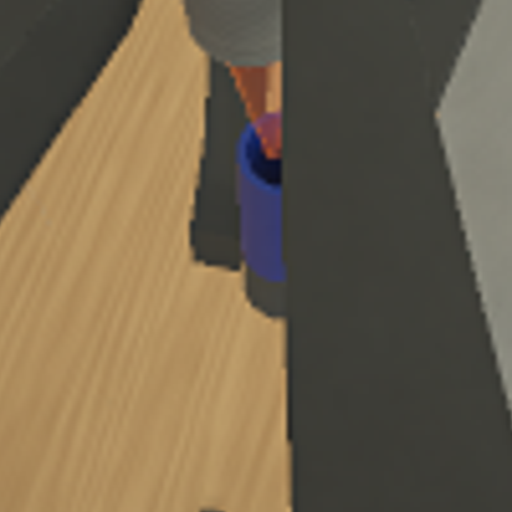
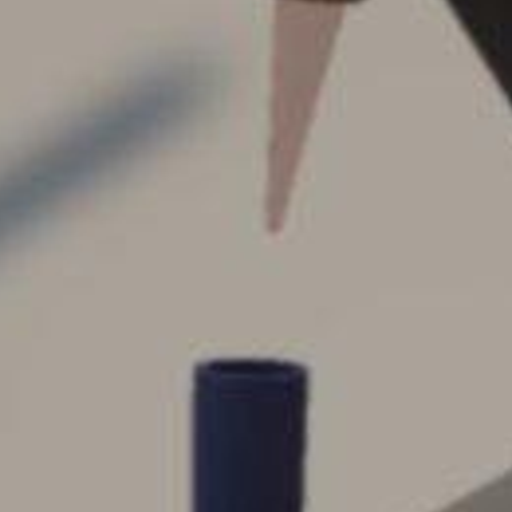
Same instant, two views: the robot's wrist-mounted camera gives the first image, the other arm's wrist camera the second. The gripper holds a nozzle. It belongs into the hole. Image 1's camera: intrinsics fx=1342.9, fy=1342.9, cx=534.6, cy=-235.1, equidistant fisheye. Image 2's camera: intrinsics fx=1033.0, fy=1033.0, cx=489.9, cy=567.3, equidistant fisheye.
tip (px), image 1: (273, 152)
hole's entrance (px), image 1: (286, 152)
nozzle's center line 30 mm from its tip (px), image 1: (254, 31)
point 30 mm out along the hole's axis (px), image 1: (289, 47)
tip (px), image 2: (272, 231)
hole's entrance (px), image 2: (251, 367)
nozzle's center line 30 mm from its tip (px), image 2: (308, 13)
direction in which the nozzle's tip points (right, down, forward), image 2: [-0.17, 0.93, 0.34]
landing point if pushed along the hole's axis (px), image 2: (266, 356)
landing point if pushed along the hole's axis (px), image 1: (272, 206)

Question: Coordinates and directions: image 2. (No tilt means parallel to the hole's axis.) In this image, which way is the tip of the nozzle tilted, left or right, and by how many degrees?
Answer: Left, 4.8 degrees

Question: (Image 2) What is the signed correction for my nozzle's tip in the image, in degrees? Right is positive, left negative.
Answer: 4.8°

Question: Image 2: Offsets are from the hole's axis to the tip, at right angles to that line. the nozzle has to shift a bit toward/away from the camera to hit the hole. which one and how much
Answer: toward, 9.3 mm

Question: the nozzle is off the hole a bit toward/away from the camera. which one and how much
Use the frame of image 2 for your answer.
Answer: away, 9.3 mm

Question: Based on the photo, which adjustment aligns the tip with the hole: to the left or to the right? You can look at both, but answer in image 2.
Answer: left

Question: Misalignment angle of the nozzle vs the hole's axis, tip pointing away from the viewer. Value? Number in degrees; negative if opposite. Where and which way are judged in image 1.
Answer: -0.8

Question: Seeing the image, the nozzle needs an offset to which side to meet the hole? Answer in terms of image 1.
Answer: The right
